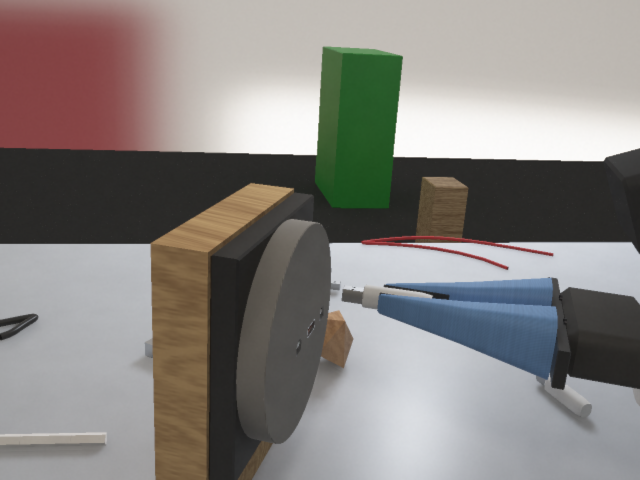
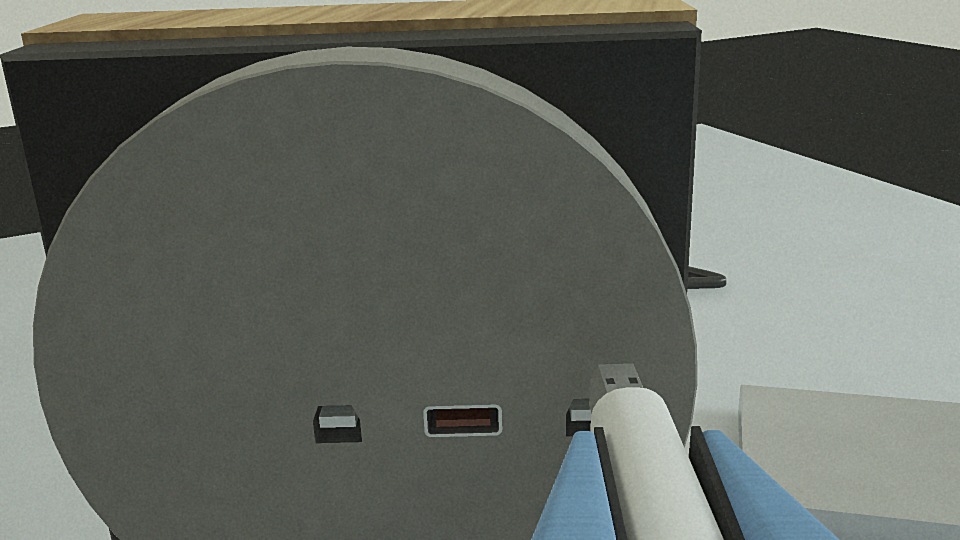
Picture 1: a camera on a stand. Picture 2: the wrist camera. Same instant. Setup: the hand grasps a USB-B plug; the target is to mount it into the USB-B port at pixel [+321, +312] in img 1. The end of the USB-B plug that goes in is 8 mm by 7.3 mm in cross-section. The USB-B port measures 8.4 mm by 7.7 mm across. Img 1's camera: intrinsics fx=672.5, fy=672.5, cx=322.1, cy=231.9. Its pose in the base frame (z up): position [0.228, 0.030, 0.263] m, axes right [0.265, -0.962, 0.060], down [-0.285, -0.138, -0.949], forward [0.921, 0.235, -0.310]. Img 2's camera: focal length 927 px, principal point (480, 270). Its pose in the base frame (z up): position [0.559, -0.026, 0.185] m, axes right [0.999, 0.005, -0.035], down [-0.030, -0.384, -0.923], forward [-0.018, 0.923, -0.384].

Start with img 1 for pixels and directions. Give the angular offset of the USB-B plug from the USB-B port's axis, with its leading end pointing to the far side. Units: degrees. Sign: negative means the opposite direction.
-2
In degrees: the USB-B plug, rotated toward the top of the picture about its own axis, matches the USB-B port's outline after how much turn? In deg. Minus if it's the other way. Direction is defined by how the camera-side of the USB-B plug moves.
-1
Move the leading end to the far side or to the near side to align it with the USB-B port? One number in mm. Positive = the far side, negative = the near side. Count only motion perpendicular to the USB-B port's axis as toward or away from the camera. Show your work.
Img 1: leading end at (343, 292), USB-B port at (321, 312)
Img 2: leading end at (614, 383), USB-B port at (589, 417)
Let g be the gap along the axis, d the offset away from img 1's camera, and s the offset downward in img 1
s ≈ -13.1 mm
In img 1 it looks 10.2 mm out along the axis: 0.98 g + 0.22 d = 10.2
In img 2 it looks 4.9 mm across the axis (right is positive): 0.82 d - 0.57 s = 4.9
Solving: g = 11.1 mm, d = -3.1 mm
Answer: 3.1
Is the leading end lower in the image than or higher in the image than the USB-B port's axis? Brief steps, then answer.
Leading end at (343, 292), USB-B port at (321, 312)
Gap along the axis ≈ 11.2 mm
Pushed straight in, it lands at (324, 289)
Its miss has a component of 22.6 px toward the top of the picture
Scale that way ≈ 1.73 px/mm
Offset = 22.6 / 1.73 = 13.1 mm
Answer: higher
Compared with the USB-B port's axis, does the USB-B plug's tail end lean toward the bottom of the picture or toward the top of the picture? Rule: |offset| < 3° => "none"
none
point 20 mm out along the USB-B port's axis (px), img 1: (355, 318)
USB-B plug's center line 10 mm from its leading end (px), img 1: (360, 295)
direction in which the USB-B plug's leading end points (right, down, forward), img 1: [-0.97, -0.12, 0.20]
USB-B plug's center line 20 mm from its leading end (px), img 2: (638, 453)
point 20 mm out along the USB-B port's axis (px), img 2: (603, 485)
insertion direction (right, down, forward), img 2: [0.01, -0.38, 0.92]
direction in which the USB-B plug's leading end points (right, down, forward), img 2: [-0.04, -0.38, 0.92]
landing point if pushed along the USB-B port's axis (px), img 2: (606, 350)
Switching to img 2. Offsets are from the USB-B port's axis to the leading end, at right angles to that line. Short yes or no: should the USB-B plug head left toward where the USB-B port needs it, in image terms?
Yes
